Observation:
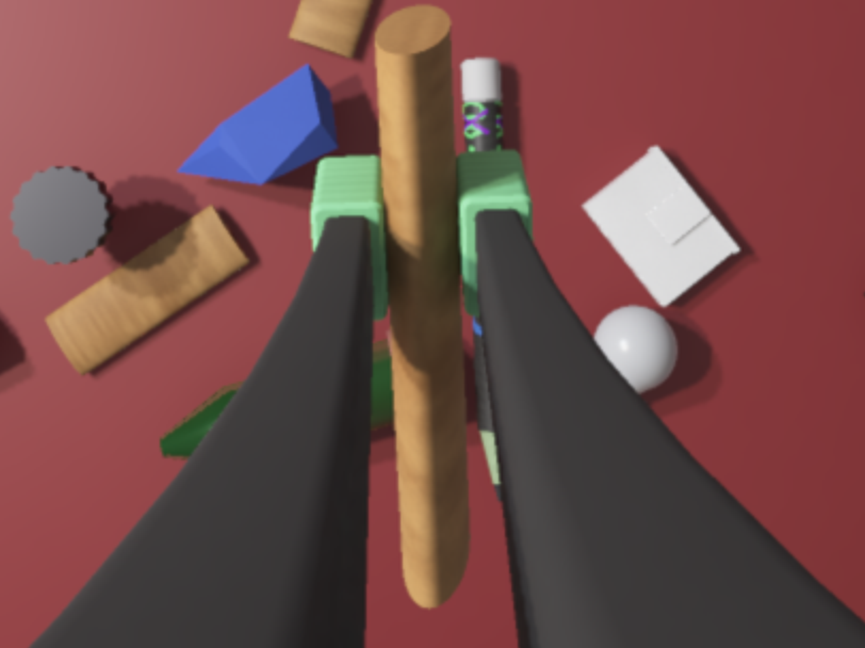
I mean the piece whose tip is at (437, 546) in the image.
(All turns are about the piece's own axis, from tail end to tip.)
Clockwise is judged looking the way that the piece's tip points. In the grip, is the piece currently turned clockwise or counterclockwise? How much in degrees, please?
6° clockwise
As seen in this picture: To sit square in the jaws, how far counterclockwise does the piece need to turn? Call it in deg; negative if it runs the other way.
6
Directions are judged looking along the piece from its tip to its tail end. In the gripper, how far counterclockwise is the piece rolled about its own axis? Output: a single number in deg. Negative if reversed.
6
